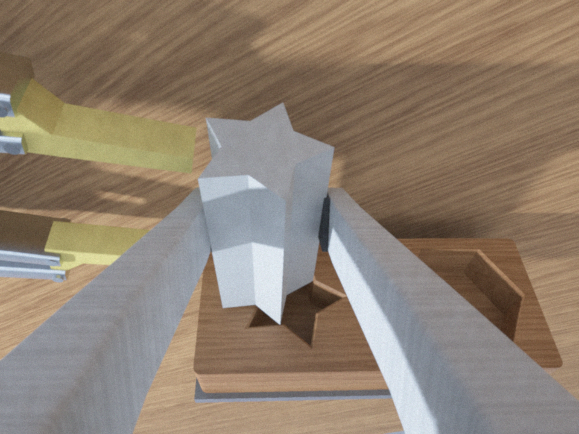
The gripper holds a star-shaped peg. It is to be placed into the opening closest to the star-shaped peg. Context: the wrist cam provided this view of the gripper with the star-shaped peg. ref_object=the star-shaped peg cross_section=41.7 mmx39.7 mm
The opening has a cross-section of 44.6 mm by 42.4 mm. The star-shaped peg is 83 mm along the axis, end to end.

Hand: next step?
Move the star-shaped peg 12.5 mm to the right and 6.2 mm toward the viewer. Then guide it straight in.
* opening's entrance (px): (291, 296)
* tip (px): (264, 281)
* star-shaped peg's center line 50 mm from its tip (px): (263, 213)
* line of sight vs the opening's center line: 27°
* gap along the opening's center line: 2.3 mm
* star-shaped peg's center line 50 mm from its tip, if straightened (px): (263, 213)
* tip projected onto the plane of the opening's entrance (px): (264, 283)
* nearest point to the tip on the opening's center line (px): (292, 294)
